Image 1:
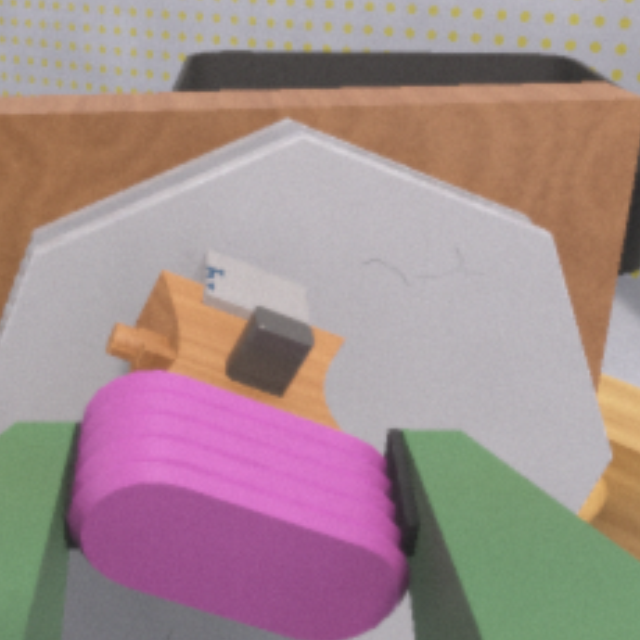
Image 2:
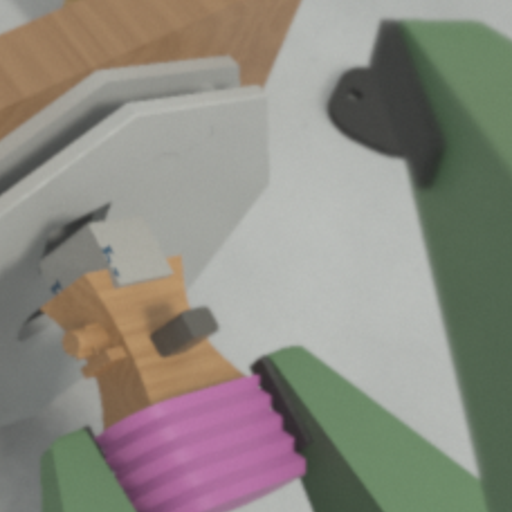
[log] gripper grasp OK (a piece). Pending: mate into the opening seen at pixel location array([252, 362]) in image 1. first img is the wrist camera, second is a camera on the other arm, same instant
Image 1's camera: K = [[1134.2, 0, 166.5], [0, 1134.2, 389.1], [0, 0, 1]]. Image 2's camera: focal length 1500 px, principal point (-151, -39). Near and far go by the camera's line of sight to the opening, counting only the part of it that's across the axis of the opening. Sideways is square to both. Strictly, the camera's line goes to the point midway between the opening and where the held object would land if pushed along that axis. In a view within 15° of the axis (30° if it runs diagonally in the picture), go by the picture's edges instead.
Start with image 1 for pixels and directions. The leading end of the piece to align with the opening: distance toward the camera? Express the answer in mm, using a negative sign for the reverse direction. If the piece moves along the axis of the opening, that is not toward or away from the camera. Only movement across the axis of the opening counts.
-11

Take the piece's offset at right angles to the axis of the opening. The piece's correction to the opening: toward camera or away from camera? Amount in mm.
Away from camera, 11 mm.

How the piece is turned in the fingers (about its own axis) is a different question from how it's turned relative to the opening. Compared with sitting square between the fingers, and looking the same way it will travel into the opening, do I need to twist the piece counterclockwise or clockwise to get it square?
counterclockwise

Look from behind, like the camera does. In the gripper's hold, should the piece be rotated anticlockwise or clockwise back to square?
It should be rotated anticlockwise by 22.5 degrees.

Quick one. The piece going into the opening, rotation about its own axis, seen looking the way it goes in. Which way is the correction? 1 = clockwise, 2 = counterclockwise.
2

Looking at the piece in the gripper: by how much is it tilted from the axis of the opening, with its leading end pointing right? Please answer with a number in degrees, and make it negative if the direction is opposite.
+11.7

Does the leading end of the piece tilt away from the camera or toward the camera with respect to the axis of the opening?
toward
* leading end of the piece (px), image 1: (233, 306)
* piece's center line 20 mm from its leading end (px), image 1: (237, 406)
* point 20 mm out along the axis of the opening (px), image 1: (281, 430)
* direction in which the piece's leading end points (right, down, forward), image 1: [0.03, -0.60, 0.80]
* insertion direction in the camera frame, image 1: [-0.10, -0.42, 0.90]
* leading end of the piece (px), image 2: (89, 238)
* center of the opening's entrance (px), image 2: (73, 240)
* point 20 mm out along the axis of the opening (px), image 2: (150, 332)
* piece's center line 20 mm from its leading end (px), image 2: (149, 353)
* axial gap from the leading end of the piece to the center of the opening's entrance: 6 mm
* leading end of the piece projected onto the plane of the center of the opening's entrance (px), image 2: (68, 212)
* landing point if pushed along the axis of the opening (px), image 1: (227, 291)
